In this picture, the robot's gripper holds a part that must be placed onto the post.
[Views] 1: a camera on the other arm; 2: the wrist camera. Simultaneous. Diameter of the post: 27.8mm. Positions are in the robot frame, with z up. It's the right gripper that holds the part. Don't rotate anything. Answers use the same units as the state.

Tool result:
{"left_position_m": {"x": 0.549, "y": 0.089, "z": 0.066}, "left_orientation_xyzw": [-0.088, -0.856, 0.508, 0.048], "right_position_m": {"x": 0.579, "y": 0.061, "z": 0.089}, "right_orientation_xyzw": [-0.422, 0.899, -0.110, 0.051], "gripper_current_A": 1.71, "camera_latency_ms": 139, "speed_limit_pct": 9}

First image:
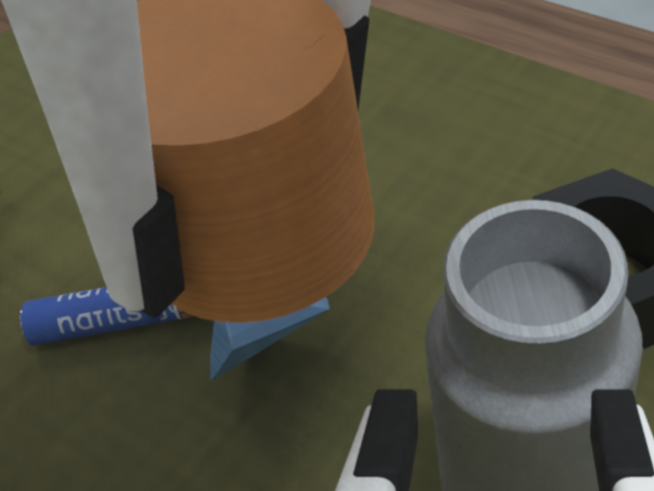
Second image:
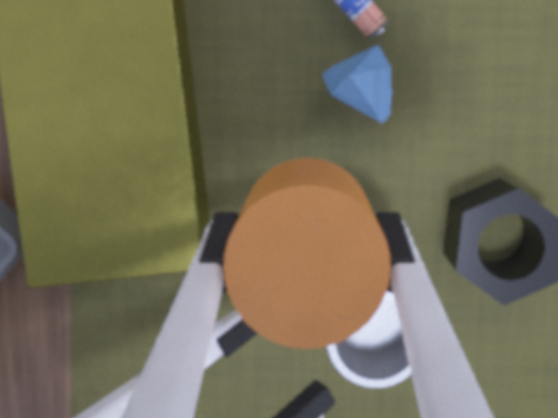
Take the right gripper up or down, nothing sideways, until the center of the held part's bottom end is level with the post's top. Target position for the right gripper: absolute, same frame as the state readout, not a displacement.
{"x": 0.579, "y": 0.061, "z": 0.081}
